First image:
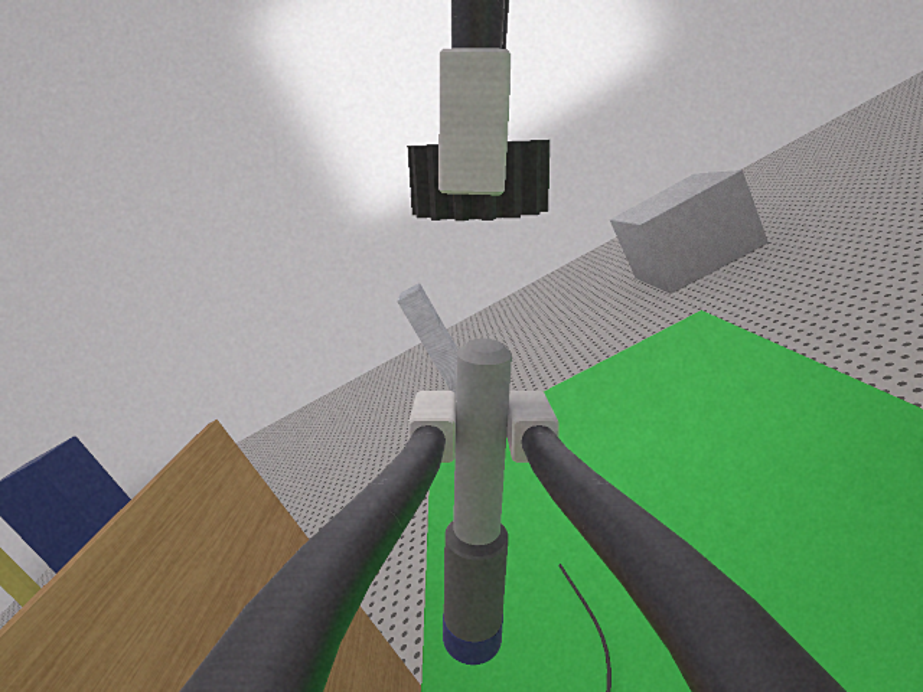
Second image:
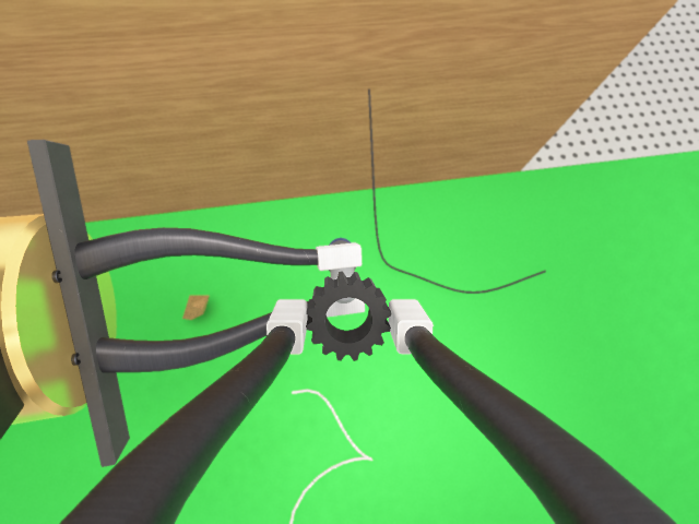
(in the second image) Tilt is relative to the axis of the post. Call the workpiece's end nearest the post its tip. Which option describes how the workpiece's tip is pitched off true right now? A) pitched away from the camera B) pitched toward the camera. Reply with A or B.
A
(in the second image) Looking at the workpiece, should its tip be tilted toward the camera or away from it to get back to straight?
toward
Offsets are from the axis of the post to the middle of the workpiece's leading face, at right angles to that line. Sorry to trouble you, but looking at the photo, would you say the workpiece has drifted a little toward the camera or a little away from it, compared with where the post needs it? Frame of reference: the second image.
toward
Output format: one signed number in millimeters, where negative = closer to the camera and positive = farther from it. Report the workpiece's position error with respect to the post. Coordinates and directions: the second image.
-2.1
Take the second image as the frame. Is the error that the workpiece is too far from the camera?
No
